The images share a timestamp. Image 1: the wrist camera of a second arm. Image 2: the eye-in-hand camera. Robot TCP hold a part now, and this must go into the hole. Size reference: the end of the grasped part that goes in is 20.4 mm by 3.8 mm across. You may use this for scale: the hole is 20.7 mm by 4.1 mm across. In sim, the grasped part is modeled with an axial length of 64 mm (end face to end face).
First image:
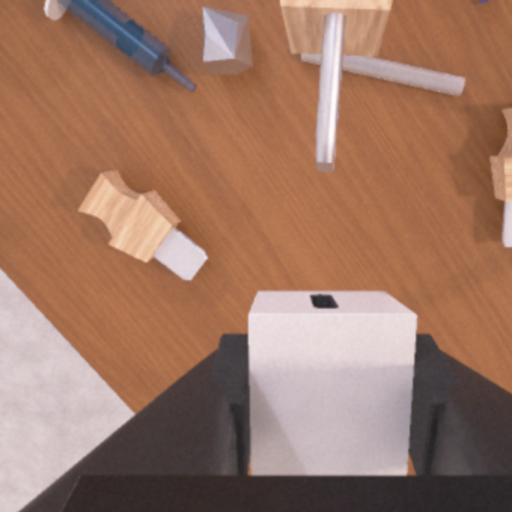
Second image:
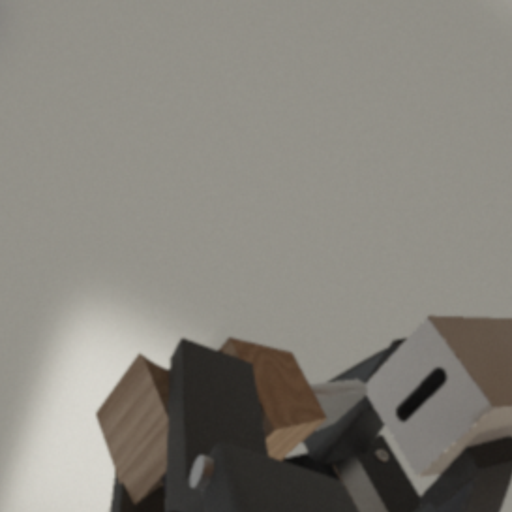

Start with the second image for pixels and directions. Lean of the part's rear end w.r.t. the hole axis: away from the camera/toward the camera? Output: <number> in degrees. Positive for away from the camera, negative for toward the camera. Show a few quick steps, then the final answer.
Tip at [346, 403]
50 mm back along its center line: [190, 424]
If it were straight, that would be at [184, 414]
The difference has a component of 5.2 px toward the camera
At about 2.52 px/mm, that's 5.2 / 2.52 = 2.1 mm
Its rear end leans asin(2.1 / 50) = 2° that way, so its tip points away from the camera
Answer: -2

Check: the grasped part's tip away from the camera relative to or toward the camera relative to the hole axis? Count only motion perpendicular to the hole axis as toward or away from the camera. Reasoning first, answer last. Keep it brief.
The second image: tip at [346, 403], hole at [420, 395]
The first image: tip at [324, 167], hole at [323, 300]
Let g be the gap along the axis, d the offset away from the second image's camera, and s the offset downward in the second image
s ≈ 1.1 mm
In the second image it looks 18.4 mm out along the axis: 0.63 g + 0.78 d = 18.4
In the first image it looks 26.0 mm out along the axis: 0.99 g - 0.13 d - 0.07 s = 26.0
Solving: g = 26.6 mm, d = 2.1 mm
Answer: away

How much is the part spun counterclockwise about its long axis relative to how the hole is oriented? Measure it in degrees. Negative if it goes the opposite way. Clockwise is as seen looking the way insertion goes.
-5

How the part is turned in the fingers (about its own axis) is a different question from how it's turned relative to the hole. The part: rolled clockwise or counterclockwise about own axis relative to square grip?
clockwise

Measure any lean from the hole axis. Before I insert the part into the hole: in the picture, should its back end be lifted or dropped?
Lifted
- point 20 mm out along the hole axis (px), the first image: [325, 202]
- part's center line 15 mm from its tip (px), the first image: [331, 83]
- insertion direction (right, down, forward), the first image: [0.00, 0.97, 0.26]
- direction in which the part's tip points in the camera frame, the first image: [-0.06, 0.97, 0.25]
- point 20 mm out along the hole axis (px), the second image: [370, 398]
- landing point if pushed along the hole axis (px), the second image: [414, 399]
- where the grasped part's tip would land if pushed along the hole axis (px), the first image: [322, 302]

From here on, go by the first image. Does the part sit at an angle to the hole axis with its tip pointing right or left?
left
